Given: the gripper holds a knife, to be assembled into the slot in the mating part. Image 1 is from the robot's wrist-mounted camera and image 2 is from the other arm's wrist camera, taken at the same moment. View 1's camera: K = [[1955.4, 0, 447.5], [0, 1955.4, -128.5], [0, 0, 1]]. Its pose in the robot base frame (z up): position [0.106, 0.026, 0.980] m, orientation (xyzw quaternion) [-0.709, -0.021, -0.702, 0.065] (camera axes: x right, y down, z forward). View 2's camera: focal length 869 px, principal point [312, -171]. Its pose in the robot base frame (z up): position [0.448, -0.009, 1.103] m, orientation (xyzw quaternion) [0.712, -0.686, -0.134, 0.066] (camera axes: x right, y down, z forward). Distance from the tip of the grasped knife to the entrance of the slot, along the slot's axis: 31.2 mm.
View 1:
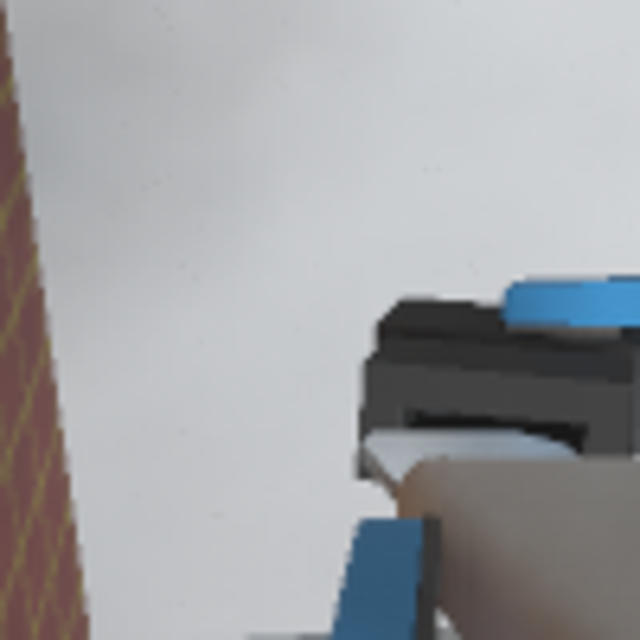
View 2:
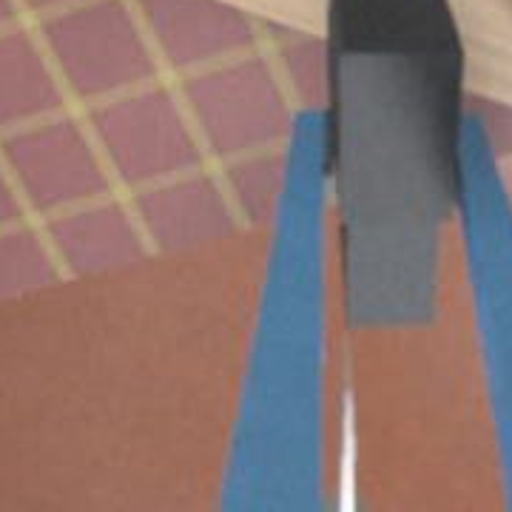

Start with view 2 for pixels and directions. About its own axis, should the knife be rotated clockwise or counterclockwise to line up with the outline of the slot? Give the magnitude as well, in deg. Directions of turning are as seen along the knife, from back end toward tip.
1.7° clockwise

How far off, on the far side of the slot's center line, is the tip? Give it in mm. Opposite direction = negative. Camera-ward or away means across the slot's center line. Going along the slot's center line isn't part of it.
2.4

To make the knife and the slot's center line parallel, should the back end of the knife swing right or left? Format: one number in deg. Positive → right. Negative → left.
-0.3

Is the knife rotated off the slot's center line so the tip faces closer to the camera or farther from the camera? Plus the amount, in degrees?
16.9° farther

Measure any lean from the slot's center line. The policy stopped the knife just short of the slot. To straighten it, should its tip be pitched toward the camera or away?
Its tip should be pitched toward the camera.

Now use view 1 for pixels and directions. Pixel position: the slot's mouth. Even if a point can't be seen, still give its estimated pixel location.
[492, 432]

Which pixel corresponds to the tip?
[444, 436]

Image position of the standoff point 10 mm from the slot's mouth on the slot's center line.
[486, 449]

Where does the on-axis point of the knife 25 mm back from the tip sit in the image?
[501, 487]

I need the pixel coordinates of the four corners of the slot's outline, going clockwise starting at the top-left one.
[403, 409], [584, 426], [583, 455], [401, 438]

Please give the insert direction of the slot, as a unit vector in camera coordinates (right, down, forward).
[0.09, 0.10, 0.99]

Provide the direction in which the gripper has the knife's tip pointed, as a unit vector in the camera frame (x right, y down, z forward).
[-0.20, 0.10, 0.97]

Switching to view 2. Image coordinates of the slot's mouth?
[379, 245]

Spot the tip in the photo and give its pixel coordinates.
[347, 361]

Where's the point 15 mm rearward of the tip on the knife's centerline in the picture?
[345, 437]

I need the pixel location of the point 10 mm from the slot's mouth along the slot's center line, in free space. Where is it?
[378, 289]

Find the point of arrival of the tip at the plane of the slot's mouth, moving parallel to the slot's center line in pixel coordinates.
[349, 232]

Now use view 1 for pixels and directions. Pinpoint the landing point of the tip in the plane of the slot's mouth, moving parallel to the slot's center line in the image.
[470, 386]

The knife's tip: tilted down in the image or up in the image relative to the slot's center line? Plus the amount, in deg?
0.3° down
